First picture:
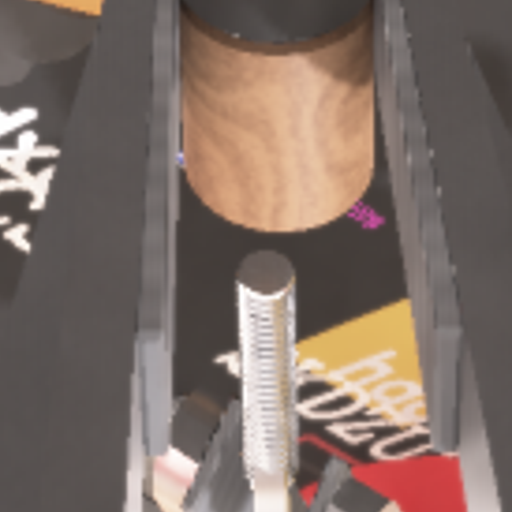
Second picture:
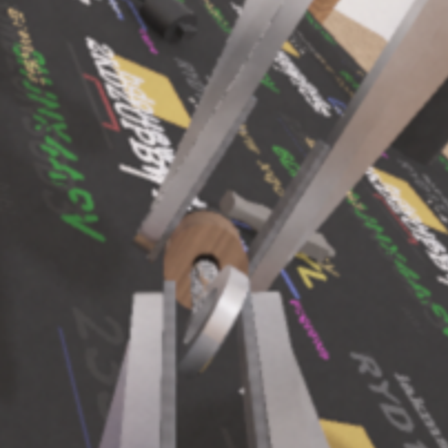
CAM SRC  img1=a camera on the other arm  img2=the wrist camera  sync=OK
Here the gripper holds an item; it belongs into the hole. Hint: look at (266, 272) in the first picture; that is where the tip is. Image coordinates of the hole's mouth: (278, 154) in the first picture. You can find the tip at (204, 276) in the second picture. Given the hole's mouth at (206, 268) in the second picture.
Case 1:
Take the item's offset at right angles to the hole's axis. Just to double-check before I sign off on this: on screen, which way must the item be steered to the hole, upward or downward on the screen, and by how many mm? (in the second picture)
Downward, 1.2 mm

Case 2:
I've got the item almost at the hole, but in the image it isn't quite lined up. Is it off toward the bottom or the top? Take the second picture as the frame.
top

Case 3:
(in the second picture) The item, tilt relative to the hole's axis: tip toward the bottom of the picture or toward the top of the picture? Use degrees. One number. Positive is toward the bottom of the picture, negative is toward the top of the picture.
0

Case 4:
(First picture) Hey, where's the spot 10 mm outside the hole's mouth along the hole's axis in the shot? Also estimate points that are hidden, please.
(279, 252)

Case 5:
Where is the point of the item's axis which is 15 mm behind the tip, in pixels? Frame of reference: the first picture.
(268, 411)

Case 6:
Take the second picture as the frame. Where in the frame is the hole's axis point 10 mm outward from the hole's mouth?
(208, 281)

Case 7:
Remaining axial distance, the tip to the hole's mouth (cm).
1.14 cm

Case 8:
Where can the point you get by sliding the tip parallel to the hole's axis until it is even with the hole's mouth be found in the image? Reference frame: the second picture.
(202, 261)

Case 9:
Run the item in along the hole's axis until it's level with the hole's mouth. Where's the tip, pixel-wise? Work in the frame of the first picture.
(264, 159)
